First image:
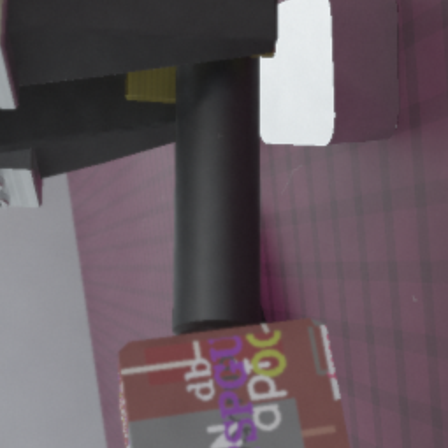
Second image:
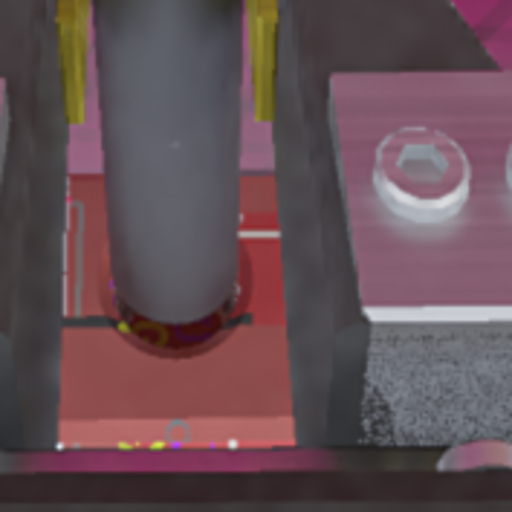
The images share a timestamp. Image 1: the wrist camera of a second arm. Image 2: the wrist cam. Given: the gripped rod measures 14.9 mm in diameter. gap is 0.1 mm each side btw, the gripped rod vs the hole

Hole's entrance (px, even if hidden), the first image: (220, 355)
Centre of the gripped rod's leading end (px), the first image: (216, 337)
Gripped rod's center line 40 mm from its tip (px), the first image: (217, 116)
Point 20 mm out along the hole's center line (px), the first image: (200, 242)
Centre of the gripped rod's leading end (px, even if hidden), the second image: (174, 265)
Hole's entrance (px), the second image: (174, 276)
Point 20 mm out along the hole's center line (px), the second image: (168, 200)
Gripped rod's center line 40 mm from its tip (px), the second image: (168, 33)
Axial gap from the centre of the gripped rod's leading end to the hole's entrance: 3.1 mm
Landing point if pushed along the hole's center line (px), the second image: (175, 276)
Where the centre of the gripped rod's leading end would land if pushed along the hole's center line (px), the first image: (219, 355)

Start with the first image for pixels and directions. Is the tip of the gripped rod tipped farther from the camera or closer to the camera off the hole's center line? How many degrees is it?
0°

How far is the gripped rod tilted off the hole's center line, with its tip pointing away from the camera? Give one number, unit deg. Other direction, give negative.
0

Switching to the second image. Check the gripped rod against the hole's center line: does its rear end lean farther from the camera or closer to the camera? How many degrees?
Farther, 10°
